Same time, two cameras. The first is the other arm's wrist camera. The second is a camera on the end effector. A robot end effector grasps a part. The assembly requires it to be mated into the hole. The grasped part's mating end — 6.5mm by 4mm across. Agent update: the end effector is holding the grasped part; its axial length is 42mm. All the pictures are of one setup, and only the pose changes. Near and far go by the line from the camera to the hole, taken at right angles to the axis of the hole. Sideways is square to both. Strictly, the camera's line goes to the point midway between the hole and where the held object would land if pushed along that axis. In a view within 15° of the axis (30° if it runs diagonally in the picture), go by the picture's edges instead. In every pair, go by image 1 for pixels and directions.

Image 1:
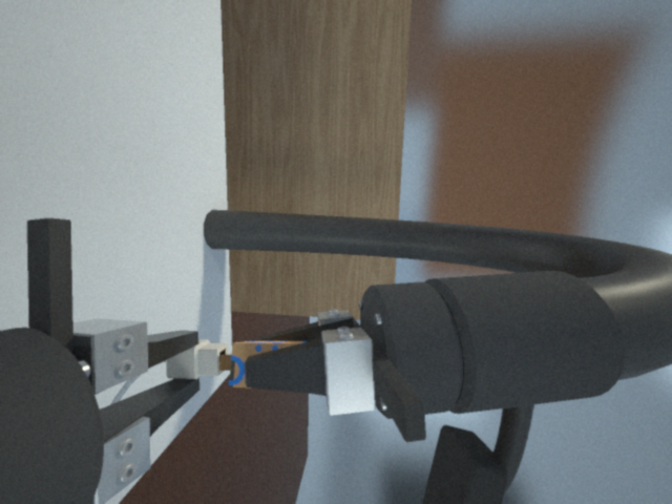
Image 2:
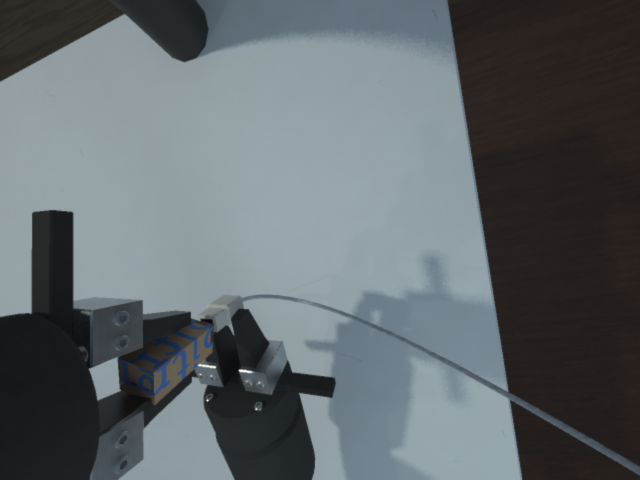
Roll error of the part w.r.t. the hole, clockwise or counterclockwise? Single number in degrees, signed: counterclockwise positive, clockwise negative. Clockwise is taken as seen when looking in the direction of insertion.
-14
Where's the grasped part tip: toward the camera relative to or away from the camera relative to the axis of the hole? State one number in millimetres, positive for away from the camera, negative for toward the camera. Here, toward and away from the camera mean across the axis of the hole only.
-1
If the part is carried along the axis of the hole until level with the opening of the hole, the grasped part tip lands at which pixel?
(221, 362)
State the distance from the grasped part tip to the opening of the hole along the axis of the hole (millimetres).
0 mm

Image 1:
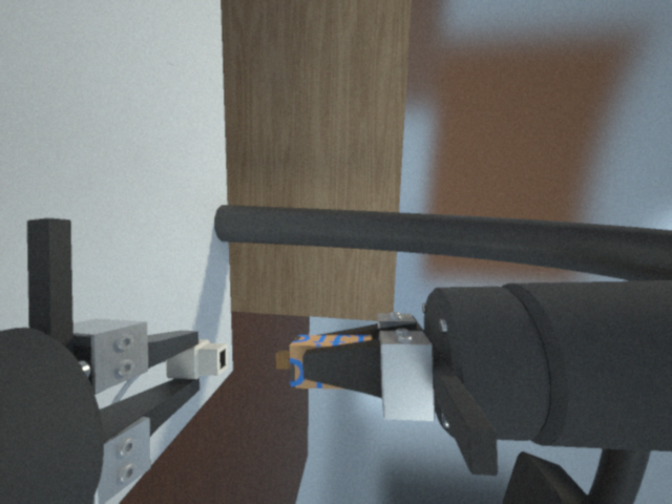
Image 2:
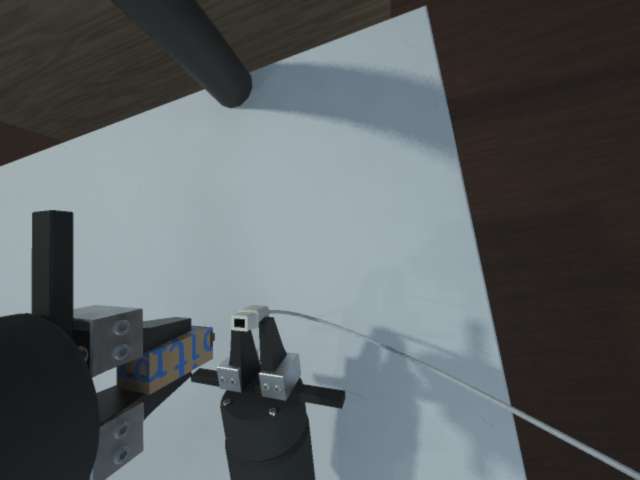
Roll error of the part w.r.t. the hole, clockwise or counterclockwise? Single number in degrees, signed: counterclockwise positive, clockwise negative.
0
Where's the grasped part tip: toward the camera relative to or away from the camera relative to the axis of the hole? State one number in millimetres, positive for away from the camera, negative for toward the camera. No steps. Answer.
0
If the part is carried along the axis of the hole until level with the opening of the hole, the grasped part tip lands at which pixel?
(222, 359)
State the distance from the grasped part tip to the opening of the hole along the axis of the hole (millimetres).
26 mm

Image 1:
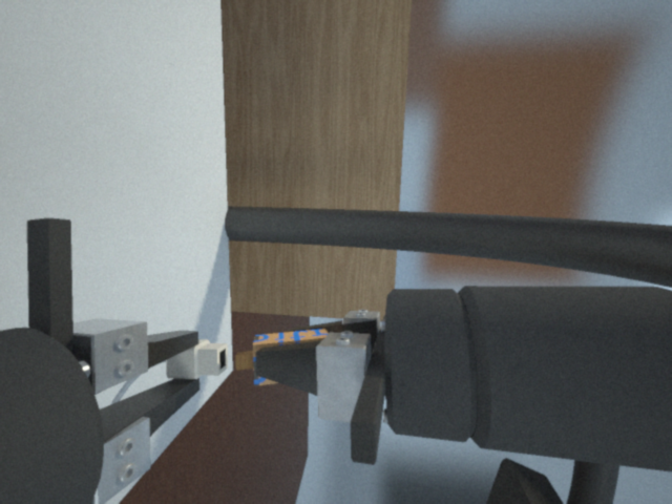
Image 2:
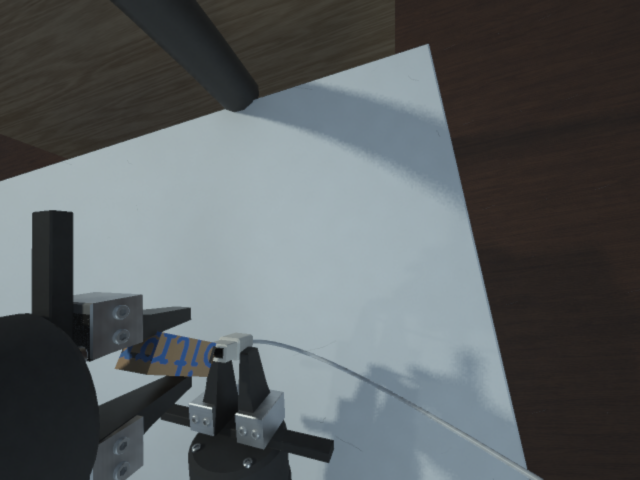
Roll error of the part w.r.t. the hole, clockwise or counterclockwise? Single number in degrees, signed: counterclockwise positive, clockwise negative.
0
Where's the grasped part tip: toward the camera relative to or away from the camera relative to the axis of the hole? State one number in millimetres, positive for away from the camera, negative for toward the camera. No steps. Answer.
-1
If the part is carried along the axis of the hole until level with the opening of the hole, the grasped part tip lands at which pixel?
(221, 361)
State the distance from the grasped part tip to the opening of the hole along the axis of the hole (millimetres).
7 mm

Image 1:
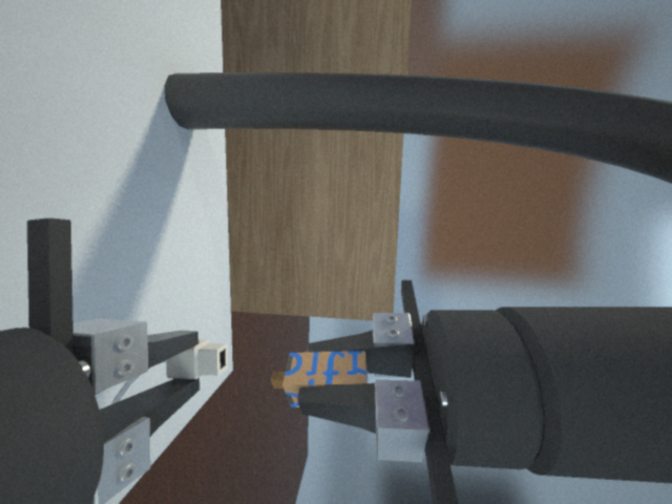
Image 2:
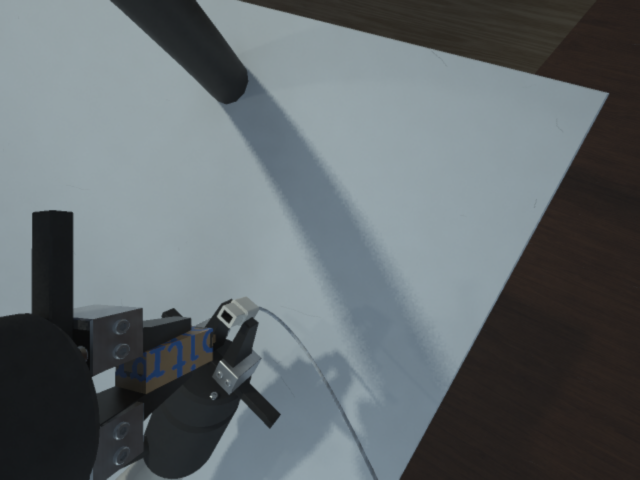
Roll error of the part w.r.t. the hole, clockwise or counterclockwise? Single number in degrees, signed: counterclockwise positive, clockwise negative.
35
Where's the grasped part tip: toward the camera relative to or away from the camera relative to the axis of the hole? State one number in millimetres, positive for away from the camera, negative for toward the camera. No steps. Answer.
4
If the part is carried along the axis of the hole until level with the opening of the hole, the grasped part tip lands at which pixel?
(224, 379)
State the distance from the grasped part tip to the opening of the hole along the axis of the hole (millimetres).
23 mm

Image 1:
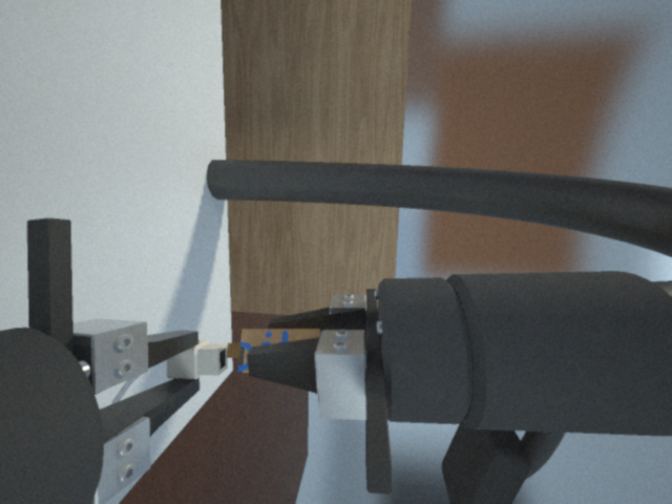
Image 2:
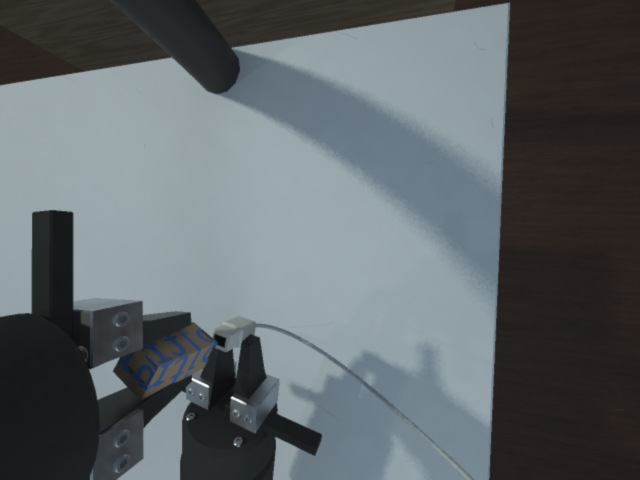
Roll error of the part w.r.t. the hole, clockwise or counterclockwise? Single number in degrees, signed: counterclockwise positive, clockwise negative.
-18
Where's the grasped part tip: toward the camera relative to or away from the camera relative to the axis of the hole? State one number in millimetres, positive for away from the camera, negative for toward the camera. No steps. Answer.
-2
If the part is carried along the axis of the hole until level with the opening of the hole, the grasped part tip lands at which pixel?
(222, 350)
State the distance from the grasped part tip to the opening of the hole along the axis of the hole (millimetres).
3 mm
